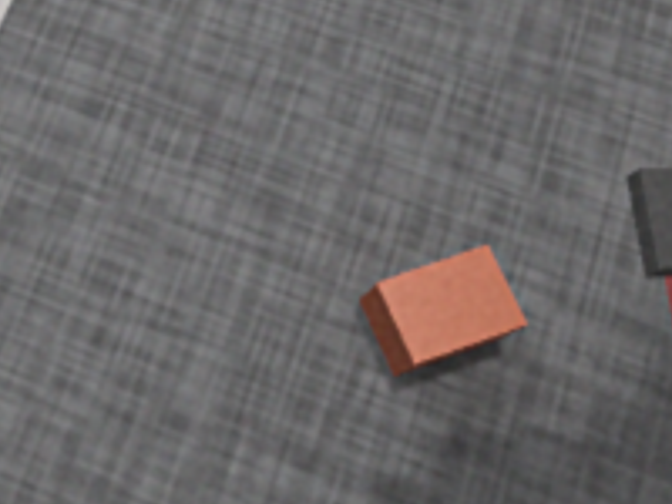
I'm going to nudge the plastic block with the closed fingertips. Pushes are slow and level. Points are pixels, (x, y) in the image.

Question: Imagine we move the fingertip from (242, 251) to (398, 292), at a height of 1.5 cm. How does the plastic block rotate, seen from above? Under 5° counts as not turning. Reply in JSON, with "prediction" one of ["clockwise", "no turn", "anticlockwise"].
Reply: {"prediction": "no turn"}
